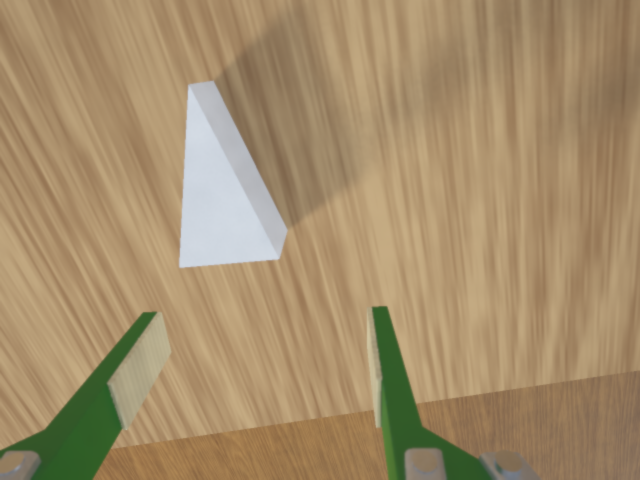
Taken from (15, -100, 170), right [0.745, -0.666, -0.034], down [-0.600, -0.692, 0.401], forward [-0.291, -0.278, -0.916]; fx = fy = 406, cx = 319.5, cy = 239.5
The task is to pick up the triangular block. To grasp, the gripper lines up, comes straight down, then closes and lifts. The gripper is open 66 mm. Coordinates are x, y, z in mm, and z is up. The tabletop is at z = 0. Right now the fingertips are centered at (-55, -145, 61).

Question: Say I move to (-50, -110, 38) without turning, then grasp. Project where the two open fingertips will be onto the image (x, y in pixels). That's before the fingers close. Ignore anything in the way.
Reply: (124, 221) and (308, 214)

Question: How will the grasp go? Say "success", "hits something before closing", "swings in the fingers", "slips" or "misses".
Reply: misses
